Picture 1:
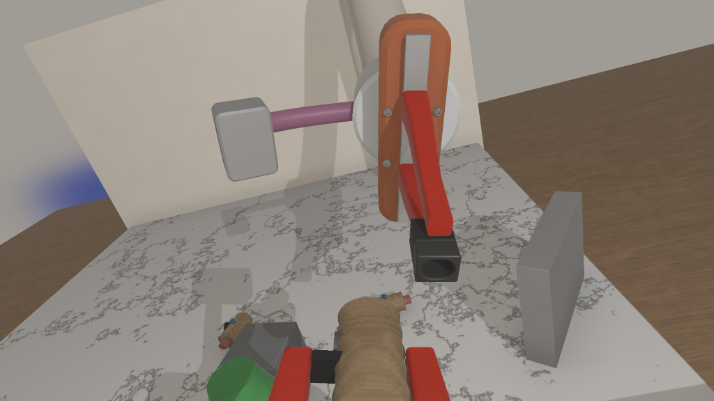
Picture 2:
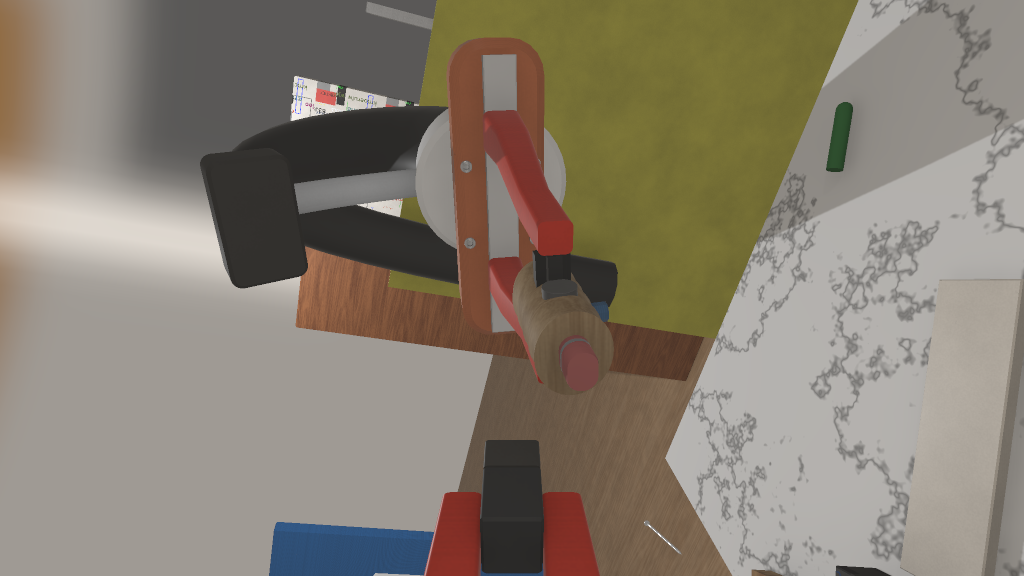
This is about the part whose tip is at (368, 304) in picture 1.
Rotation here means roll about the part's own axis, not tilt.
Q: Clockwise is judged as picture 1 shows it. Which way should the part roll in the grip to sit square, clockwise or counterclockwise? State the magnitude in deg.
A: counterclockwise, 3°
